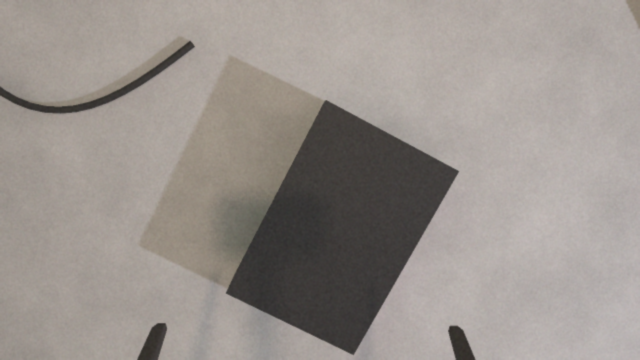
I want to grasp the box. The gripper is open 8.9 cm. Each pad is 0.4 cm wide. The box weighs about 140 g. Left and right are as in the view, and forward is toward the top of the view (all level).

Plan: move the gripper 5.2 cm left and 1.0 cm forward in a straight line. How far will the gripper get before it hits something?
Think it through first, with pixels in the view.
Path of the gripper's tip: [308, 327] to [139, 299]
Height above the table: 20.7 cm to 20.7 cm
Nothing is in the way.
Answer: All the way
